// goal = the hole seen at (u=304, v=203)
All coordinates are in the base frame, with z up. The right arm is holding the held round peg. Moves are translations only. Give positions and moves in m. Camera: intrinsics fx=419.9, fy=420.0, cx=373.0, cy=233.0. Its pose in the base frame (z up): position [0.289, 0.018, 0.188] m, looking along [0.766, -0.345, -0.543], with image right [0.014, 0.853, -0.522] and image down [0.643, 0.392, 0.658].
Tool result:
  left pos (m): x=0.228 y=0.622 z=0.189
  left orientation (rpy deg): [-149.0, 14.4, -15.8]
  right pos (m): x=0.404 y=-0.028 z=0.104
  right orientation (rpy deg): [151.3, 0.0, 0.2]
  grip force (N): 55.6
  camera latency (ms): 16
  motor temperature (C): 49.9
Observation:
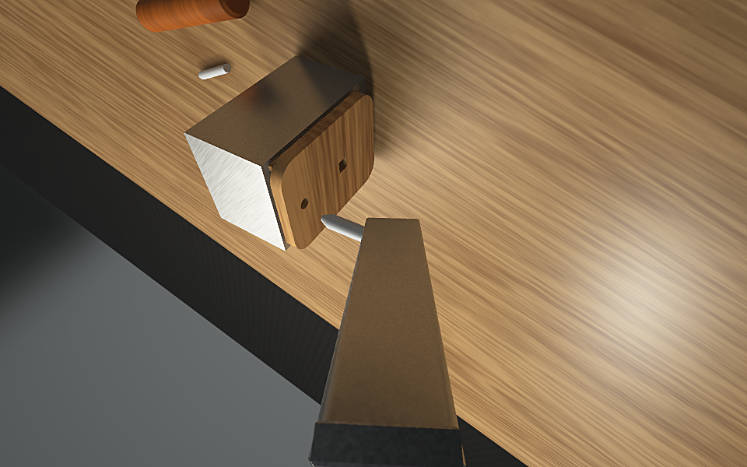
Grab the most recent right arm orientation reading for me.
[151.3, 0.0, 0.2]

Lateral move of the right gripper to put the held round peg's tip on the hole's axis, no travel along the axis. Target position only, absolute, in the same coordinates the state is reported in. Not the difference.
x=0.435 y=-0.028 z=0.079
